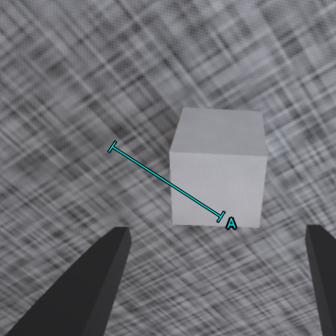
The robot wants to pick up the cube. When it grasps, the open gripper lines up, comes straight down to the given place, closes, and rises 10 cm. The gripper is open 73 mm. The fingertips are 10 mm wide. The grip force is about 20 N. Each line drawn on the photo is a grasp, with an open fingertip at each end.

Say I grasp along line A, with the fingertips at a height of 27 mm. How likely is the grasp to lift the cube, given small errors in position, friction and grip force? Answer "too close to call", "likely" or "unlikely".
unlikely
